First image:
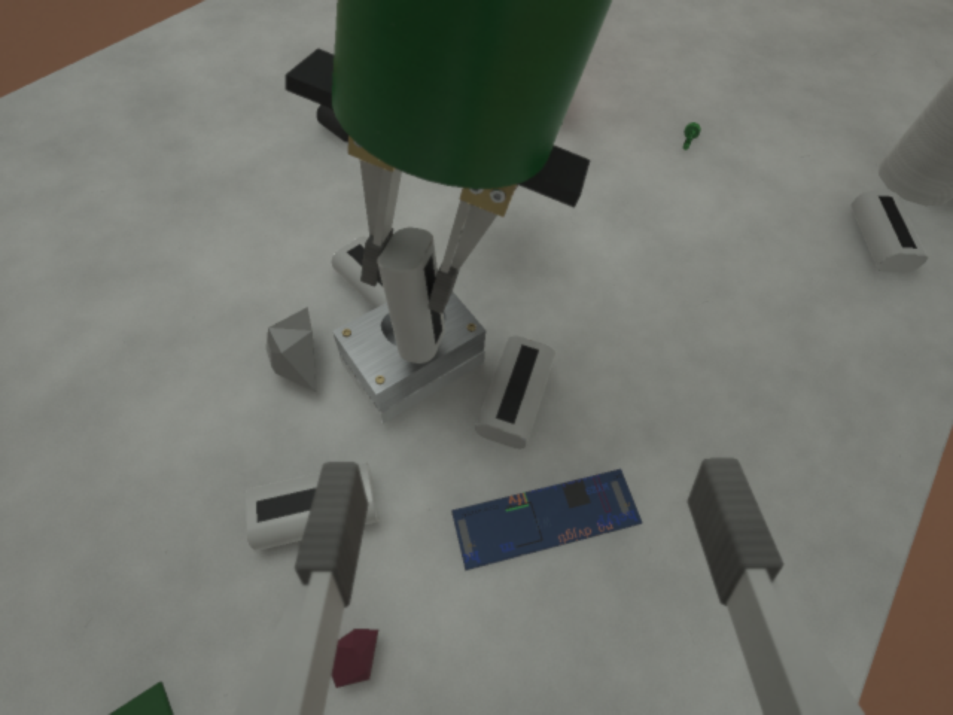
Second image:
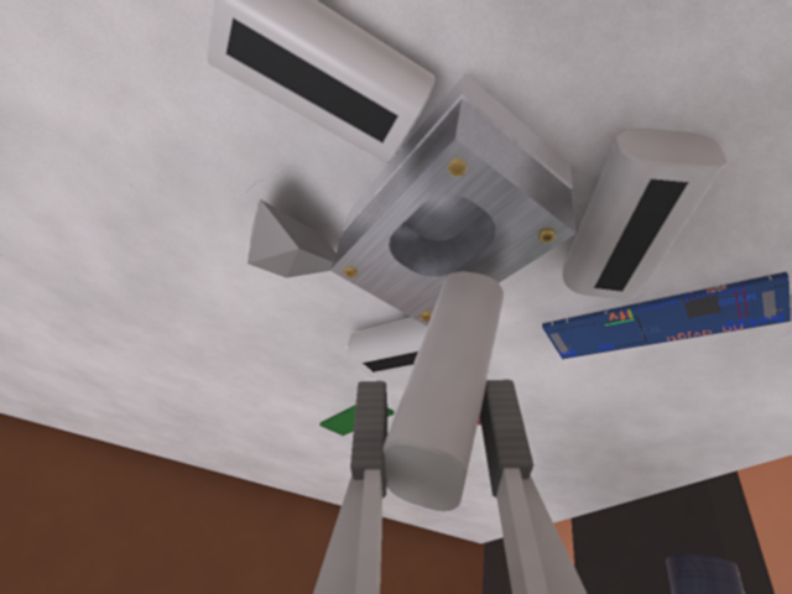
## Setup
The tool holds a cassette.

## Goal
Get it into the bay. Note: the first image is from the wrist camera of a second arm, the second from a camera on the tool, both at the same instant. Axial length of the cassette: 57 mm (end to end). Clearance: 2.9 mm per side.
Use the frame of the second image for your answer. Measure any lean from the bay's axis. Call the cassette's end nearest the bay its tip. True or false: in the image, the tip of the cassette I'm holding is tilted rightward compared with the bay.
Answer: True

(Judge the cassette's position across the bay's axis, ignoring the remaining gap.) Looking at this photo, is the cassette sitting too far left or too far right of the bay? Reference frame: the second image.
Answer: It's sitting too far right.

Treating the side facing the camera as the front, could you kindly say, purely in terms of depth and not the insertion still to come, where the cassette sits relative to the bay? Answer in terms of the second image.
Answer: Behind it

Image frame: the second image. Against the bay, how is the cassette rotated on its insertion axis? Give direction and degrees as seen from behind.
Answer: Anticlockwise 37°

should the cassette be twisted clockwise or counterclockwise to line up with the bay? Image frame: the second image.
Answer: clockwise

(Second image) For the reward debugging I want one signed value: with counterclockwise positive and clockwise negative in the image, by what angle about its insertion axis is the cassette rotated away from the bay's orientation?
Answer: 37°

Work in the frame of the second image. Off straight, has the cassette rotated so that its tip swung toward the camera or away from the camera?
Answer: Away from the camera

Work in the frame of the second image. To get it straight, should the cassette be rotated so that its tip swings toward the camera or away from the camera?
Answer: Toward the camera

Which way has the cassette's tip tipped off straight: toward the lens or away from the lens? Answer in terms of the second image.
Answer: Away from the lens, by 8°.
